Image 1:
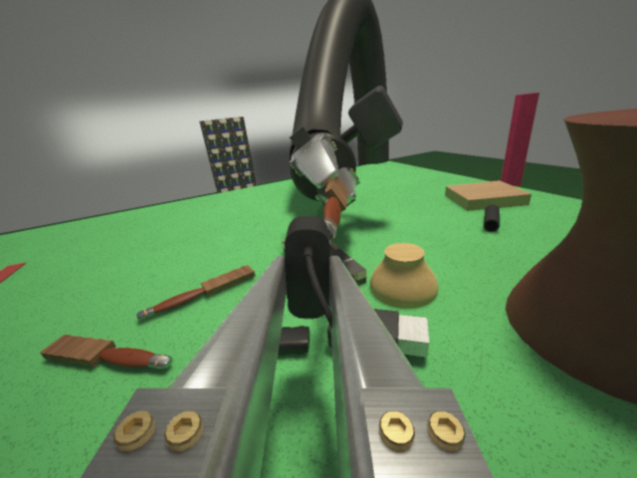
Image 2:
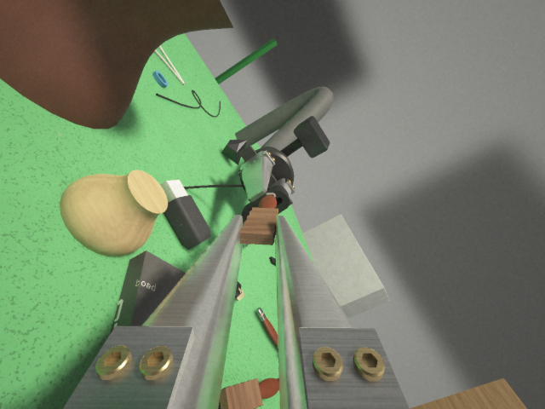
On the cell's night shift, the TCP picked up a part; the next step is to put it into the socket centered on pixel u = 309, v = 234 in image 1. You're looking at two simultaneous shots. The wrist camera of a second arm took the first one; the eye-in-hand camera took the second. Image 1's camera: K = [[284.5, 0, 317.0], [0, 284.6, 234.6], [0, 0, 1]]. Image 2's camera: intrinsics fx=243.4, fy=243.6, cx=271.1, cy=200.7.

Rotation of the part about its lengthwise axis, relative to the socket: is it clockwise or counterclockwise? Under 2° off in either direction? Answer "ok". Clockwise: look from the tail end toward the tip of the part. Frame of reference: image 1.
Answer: clockwise

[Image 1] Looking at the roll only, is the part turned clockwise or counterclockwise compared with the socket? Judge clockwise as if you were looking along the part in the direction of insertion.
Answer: clockwise

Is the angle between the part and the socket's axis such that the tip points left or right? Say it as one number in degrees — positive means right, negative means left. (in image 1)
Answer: -7
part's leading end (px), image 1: (328, 234)
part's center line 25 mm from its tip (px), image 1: (332, 215)
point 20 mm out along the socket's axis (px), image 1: (310, 219)
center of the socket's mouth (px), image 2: (277, 201)
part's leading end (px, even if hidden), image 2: (270, 194)
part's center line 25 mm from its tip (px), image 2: (268, 202)
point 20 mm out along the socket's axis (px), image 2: (278, 210)
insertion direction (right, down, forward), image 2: [0.00, -0.35, 0.94]
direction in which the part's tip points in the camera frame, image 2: [0.07, -0.25, 0.97]
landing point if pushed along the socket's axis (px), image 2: (270, 193)
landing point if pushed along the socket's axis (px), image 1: (328, 236)

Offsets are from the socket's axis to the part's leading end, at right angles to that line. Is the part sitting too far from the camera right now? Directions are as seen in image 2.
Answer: No

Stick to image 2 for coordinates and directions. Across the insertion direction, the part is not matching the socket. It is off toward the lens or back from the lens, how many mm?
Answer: Toward the lens, 7 mm.
